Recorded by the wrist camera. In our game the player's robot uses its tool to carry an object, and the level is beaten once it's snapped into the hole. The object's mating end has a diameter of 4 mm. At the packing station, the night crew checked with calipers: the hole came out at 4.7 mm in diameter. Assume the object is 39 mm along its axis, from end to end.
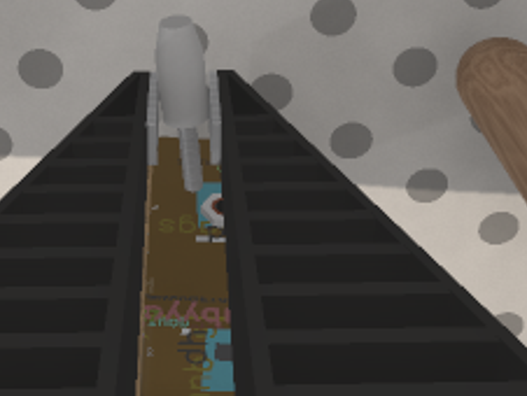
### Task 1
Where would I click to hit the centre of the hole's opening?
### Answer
(225, 206)

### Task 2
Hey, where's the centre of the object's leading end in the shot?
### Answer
(194, 188)

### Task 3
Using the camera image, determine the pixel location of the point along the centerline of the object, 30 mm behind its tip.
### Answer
(180, 64)

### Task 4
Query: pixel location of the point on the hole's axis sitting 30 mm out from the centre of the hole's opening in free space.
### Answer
(236, 93)

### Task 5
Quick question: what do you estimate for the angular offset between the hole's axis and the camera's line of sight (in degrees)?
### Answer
52°

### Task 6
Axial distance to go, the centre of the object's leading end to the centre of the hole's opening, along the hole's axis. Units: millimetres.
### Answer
11.4 mm

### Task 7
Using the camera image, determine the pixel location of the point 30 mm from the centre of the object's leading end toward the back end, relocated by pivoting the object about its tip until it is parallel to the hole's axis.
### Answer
(204, 64)

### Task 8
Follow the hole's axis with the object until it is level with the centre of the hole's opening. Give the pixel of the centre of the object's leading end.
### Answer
(190, 230)

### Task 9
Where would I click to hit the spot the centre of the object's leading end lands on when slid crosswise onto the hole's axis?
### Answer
(229, 165)

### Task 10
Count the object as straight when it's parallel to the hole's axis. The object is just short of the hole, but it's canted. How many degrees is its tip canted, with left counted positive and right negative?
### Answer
-9°

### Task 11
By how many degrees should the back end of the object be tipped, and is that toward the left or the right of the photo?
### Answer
9°, toward the right.

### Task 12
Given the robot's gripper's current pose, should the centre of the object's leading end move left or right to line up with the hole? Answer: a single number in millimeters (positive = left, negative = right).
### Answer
-7.2

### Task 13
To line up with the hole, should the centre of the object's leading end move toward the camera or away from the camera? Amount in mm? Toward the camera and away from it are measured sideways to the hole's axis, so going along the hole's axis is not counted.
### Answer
away, 9.5 mm

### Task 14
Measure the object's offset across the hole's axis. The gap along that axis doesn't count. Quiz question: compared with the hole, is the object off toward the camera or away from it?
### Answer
Toward it
